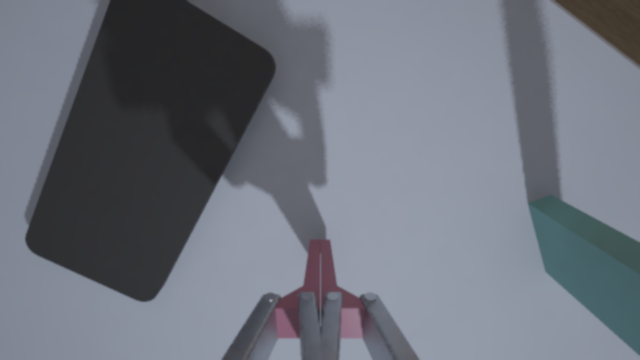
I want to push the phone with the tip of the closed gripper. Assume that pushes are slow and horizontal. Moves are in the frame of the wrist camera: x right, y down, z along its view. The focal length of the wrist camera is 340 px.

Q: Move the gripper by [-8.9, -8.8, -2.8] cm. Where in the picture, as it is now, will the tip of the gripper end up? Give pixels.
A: [125, 74]

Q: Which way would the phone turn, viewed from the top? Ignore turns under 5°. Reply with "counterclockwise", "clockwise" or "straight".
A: counterclockwise

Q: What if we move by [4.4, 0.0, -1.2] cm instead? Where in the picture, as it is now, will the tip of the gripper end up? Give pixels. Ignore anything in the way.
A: [407, 257]
